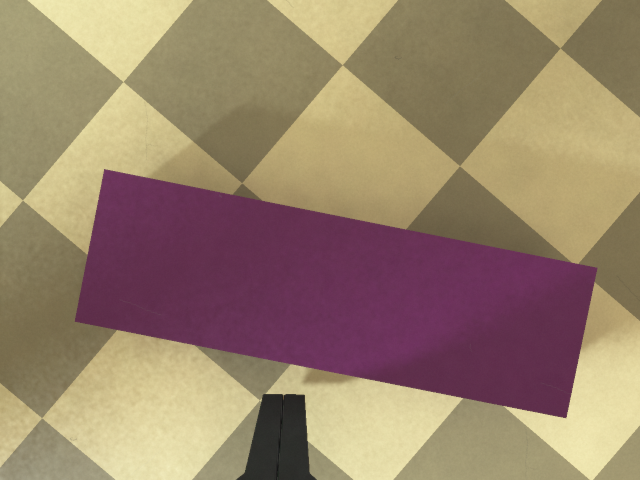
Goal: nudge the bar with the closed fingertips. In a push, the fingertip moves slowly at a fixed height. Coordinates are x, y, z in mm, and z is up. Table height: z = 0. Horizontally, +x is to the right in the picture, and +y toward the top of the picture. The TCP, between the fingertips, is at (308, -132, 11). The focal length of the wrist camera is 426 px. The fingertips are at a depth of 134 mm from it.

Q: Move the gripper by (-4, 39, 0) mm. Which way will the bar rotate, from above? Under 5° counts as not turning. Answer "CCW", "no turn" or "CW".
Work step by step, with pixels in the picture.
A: The push goes from (284, 405) to (270, 282).
In the picture, it goes mostly up.
The center of mass is at (335, 288).
The push's line passes left of the center of mass.
Pushing up, left of the center of mass, turns it clockwise.
Answer: CW

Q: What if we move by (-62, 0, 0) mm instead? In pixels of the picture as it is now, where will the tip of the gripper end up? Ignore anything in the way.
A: (85, 406)

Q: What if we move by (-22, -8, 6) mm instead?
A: (209, 440)
